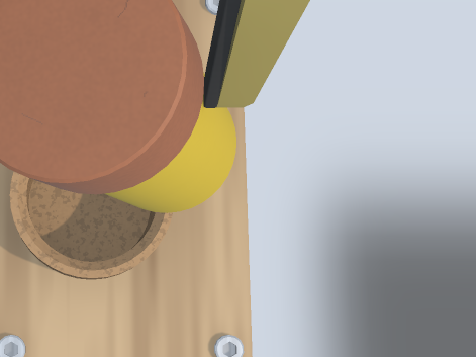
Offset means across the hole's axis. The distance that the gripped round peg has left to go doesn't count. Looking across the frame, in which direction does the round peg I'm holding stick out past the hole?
To the right.

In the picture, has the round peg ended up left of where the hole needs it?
No

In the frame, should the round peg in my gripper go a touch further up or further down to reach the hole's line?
down

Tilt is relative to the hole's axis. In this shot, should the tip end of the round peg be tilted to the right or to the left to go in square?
It should be tilted to the left.
